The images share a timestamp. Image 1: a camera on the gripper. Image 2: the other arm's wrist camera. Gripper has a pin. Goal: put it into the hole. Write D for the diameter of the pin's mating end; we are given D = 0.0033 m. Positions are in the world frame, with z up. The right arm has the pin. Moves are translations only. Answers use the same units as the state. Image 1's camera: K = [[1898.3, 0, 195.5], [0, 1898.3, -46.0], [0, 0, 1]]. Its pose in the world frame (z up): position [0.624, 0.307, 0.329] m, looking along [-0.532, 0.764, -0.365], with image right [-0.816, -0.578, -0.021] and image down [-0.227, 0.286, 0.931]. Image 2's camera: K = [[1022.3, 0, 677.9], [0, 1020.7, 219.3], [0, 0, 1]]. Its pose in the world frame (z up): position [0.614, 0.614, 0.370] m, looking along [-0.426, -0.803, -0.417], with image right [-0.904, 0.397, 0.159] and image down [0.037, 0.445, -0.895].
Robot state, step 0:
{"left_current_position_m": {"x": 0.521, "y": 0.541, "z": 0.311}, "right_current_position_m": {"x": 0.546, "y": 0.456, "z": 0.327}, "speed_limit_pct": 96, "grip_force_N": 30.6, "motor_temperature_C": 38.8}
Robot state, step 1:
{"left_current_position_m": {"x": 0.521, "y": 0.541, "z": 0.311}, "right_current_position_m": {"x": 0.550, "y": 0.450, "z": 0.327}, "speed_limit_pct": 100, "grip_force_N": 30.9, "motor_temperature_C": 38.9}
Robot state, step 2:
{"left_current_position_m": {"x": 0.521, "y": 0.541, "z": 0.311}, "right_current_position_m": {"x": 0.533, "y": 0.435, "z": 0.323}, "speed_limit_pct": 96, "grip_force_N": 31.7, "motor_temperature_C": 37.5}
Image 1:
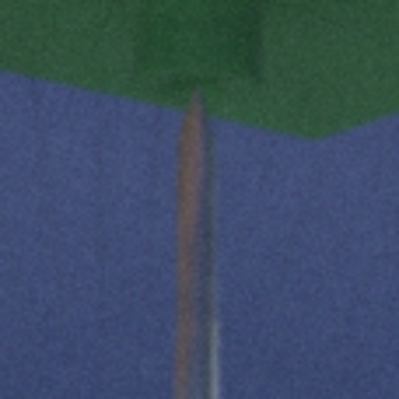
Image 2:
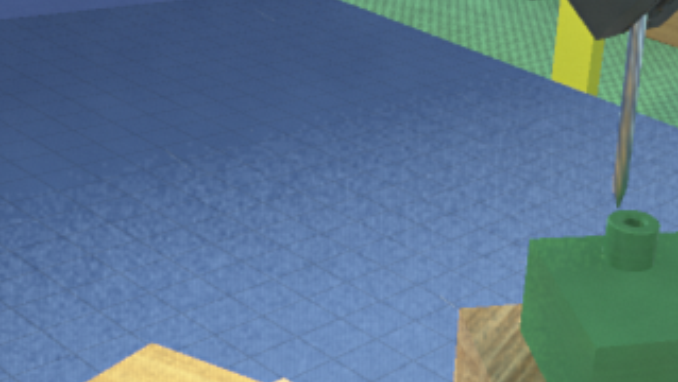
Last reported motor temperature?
37.5 C
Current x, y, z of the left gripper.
{"x": 0.521, "y": 0.541, "z": 0.311}
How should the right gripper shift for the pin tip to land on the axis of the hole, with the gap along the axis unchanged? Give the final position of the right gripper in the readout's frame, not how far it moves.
{"x": 0.530, "y": 0.439, "z": 0.323}
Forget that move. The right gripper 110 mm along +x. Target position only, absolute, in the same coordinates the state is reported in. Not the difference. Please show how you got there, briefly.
Now at {"x": 0.533, "y": 0.435, "z": 0.323}
Move by {"x": 0.110, "y": 0.000, "z": 0.000}
x: 0.533 + 0.110 = 0.643
y: 0.435 + 0.000 = 0.435
z: 0.323 + 0.000 = 0.323
Answer: {"x": 0.643, "y": 0.435, "z": 0.323}
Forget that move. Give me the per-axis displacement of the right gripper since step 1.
{"x": -0.017, "y": -0.015, "z": -0.004}
